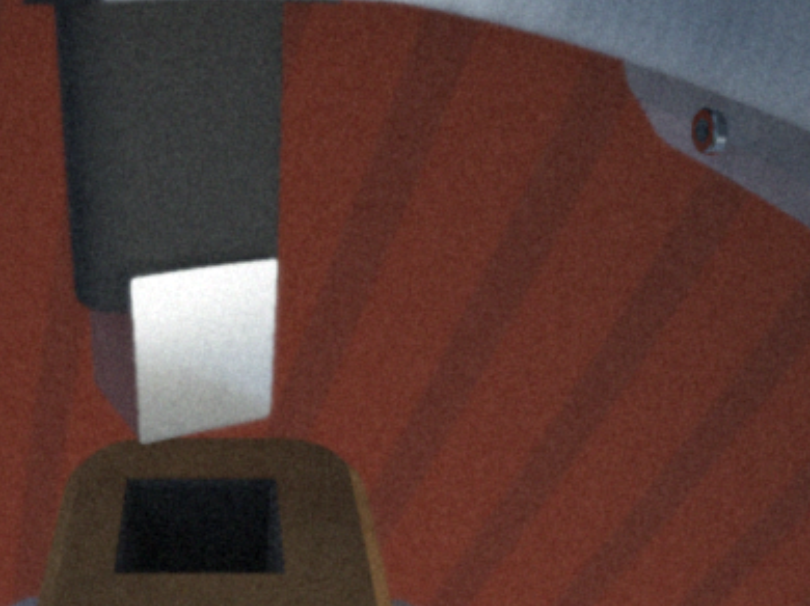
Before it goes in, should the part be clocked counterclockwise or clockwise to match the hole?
clockwise

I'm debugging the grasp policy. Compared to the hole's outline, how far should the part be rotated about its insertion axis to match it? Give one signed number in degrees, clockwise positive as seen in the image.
25°

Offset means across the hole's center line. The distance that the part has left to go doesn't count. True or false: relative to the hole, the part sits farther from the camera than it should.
True

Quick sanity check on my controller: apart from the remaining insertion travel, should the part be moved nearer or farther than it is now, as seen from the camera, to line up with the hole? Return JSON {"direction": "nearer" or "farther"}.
{"direction": "nearer"}

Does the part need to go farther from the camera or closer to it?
Closer to the camera, by 4 mm.

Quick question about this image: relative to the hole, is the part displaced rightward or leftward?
It's displaced leftward.
